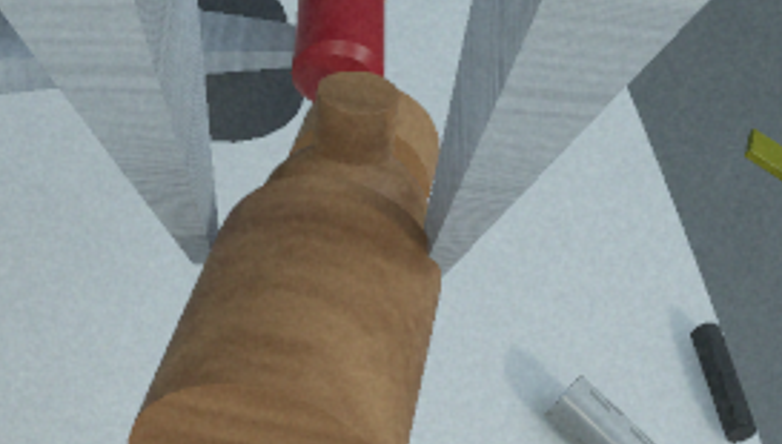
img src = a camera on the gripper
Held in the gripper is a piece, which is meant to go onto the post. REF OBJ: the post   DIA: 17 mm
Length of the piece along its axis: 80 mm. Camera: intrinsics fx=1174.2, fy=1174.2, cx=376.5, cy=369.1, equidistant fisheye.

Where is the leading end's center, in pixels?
(370, 141)
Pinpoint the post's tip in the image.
(337, 82)
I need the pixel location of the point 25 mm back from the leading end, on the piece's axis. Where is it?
(342, 225)
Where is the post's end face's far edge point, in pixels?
(337, 108)
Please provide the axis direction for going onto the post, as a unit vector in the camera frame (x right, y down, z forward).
[0.01, -0.83, 0.56]
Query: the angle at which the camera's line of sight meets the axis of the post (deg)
42
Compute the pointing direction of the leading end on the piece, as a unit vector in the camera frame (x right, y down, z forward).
[0.17, -0.68, 0.71]
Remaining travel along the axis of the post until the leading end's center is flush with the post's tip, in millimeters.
13.6 mm
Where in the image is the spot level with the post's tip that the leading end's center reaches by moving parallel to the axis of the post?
(371, 89)
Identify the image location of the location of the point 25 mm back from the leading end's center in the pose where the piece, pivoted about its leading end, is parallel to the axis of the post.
(368, 251)
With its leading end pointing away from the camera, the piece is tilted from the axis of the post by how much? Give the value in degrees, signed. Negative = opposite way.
12
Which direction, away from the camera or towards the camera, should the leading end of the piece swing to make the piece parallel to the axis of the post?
Towards
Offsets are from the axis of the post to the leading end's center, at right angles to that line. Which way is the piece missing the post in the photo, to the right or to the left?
It's missing it to the right.
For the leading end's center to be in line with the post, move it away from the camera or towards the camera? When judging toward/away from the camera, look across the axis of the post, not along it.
Towards
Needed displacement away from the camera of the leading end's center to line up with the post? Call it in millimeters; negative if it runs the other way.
-1.4
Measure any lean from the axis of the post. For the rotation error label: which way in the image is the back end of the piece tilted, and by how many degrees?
Left, 10°
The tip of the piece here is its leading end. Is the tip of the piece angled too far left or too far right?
Too far right
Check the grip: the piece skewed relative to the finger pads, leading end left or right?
Right
